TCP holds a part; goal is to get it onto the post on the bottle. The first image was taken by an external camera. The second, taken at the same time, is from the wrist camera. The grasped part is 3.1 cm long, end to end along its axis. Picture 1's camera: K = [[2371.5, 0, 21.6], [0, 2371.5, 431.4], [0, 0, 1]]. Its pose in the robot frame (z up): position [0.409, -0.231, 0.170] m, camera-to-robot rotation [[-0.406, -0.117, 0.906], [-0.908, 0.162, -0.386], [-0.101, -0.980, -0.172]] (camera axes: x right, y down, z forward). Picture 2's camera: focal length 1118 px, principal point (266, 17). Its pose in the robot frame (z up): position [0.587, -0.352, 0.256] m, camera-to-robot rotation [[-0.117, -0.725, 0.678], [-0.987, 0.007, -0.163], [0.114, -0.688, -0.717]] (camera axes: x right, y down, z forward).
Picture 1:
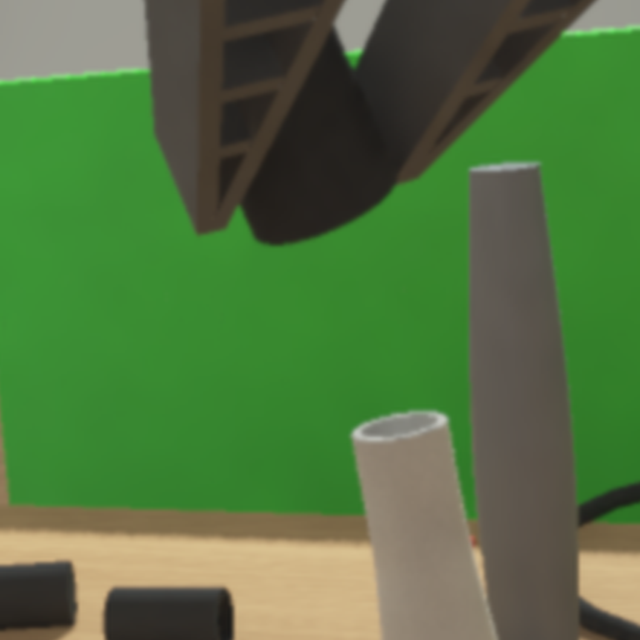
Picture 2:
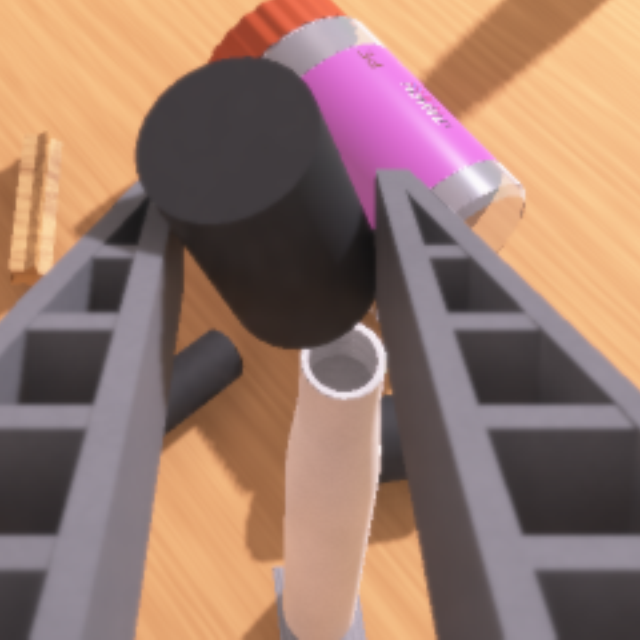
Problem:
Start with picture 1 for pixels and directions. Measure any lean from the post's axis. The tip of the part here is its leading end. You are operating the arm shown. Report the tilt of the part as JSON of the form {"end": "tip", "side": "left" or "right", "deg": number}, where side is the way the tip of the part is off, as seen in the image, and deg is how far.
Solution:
{"end": "tip", "side": "right", "deg": 12.2}

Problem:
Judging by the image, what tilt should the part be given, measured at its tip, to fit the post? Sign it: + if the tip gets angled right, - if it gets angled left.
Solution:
-12.2°

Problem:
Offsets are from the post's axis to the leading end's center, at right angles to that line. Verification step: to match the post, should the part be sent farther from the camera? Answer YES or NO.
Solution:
YES

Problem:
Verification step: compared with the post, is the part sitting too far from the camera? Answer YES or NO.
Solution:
NO

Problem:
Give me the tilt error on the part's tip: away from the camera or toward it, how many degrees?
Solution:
Away from the camera, 10.4°

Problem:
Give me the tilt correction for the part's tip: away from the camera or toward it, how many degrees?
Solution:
Toward the camera, 10.4°

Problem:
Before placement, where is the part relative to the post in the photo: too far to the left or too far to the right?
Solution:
It's too far to the left.
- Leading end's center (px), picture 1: (325, 207)
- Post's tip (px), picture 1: (399, 425)
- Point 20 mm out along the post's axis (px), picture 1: (370, 269)
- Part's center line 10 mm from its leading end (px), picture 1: (293, 133)
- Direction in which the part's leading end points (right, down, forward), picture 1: [0.42, 0.84, 0.35]
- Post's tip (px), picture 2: (343, 358)
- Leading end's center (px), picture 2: (304, 273)
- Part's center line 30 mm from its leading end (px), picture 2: (227, 139)
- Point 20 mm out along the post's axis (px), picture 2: (350, 284)
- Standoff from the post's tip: 0.030 m
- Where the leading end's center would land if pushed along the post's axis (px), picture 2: (300, 385)
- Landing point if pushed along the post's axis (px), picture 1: (369, 443)
